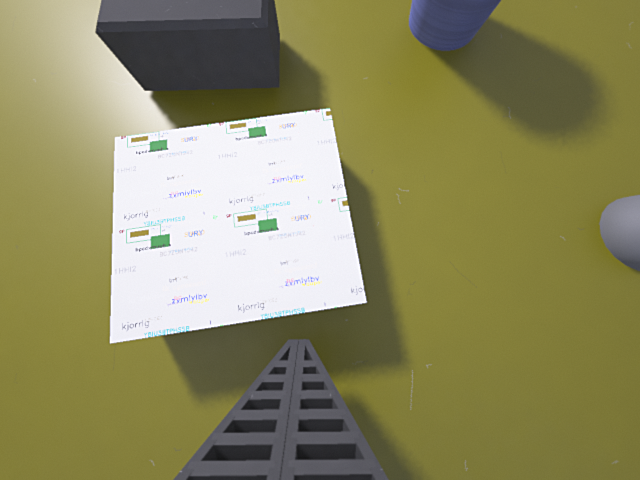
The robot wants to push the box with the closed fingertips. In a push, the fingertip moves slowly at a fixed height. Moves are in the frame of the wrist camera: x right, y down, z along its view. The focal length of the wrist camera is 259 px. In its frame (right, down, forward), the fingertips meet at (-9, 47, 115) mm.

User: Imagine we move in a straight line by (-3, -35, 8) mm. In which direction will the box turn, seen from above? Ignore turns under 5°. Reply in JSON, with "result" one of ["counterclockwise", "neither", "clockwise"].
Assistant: {"result": "counterclockwise"}
